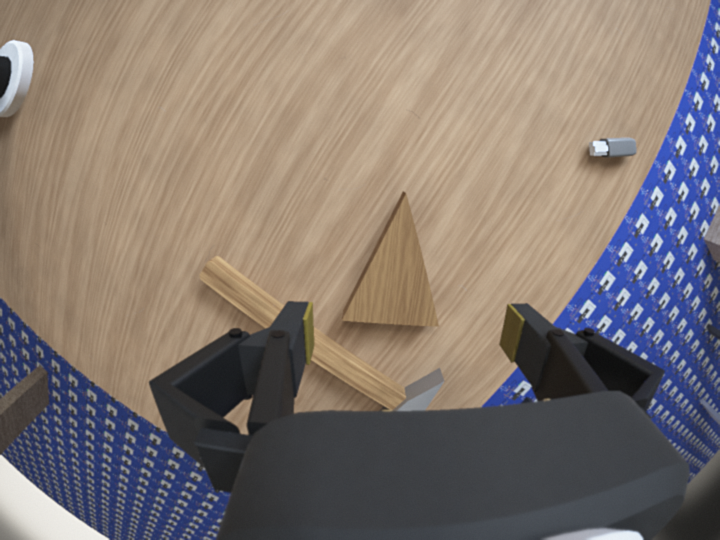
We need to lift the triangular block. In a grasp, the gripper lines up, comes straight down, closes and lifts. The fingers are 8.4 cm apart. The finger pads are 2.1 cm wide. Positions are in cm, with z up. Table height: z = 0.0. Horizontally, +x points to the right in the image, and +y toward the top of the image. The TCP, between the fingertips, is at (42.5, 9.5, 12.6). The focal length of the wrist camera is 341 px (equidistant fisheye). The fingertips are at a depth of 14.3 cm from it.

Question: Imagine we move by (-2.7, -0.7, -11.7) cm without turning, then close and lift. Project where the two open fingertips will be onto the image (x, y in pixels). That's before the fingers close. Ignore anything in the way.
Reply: (299, 260) and (410, 262)

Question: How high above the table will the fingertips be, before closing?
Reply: 0.9 cm

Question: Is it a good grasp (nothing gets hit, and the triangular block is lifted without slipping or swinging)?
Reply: No

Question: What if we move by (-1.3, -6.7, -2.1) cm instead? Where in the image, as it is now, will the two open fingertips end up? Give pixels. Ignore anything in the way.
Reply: (304, 408) and (448, 408)

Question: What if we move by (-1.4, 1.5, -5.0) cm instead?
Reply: (300, 256) and (451, 259)

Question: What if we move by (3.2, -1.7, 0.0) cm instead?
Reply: (387, 358) and (553, 351)

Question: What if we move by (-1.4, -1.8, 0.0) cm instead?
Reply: (285, 357) and (468, 359)

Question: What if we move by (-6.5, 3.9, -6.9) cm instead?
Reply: (222, 212) and (358, 211)

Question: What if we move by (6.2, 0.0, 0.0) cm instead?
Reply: (457, 323) and (605, 318)

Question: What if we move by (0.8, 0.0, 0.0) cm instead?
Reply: (332, 324) and (518, 323)
